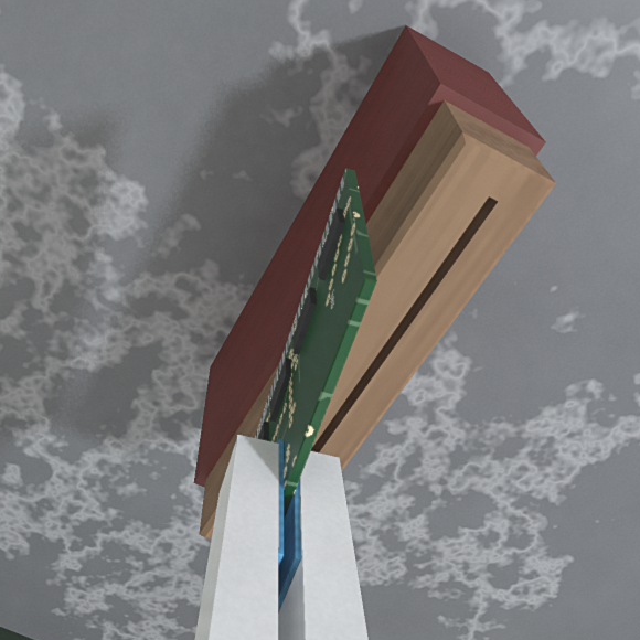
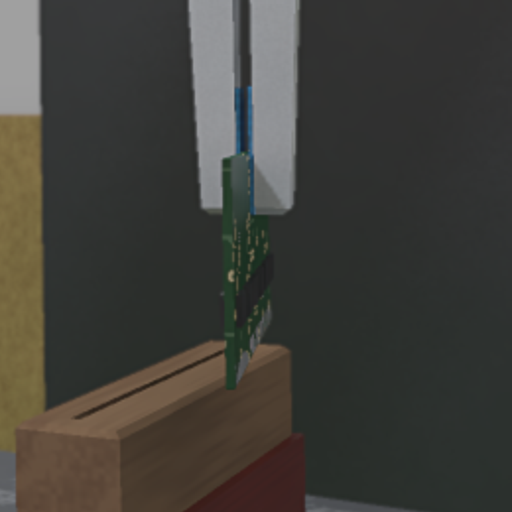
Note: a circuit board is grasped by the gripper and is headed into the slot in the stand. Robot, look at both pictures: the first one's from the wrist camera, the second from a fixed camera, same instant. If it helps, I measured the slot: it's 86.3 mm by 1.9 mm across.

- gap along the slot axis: 0.0065 m
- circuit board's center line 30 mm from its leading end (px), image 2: (248, 196)
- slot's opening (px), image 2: (161, 379)
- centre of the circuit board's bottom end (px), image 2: (251, 350)

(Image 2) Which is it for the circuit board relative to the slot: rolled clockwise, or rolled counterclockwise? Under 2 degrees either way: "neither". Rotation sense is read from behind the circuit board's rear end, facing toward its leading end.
counterclockwise

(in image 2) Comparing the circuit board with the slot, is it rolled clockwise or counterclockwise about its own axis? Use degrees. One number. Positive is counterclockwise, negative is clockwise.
11.9
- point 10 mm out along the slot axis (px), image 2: (160, 329)
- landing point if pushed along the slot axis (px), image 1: (277, 363)
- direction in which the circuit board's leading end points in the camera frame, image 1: [0.03, -0.55, 0.83]
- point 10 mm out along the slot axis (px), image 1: (367, 413)

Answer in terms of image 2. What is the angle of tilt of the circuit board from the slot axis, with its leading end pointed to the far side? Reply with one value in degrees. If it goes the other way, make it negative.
0.0
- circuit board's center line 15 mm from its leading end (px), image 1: (276, 431)
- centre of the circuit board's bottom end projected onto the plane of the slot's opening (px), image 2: (252, 384)
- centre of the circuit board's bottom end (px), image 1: (277, 382)
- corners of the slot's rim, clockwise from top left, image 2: (74, 416), (221, 349), (229, 350), (84, 417)

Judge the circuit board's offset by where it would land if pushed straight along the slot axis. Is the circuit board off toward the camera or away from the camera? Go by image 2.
toward the camera

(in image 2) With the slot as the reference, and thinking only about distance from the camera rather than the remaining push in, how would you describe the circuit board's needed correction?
Further from the camera
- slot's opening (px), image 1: (362, 383)

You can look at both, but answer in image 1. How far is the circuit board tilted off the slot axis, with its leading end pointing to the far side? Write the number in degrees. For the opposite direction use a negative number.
0.0
